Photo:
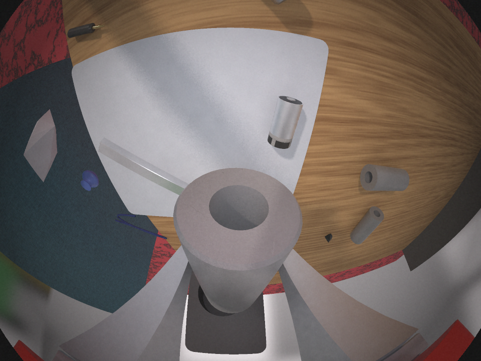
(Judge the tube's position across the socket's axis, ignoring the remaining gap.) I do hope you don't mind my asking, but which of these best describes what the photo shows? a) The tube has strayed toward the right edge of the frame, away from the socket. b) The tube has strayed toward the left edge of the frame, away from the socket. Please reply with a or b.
a
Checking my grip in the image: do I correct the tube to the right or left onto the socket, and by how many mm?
Left, 8 mm
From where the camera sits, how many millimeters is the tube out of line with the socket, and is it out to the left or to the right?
8 mm, to the right
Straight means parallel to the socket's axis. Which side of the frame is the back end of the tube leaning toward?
Right
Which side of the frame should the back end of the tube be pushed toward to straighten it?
Left
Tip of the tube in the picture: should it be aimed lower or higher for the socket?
higher
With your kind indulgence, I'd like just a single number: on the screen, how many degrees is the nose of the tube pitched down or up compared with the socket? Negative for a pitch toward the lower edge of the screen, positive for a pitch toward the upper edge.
-2.1°
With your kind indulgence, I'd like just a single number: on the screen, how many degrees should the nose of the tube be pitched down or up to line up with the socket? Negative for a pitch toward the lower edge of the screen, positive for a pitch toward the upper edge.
+2.1°
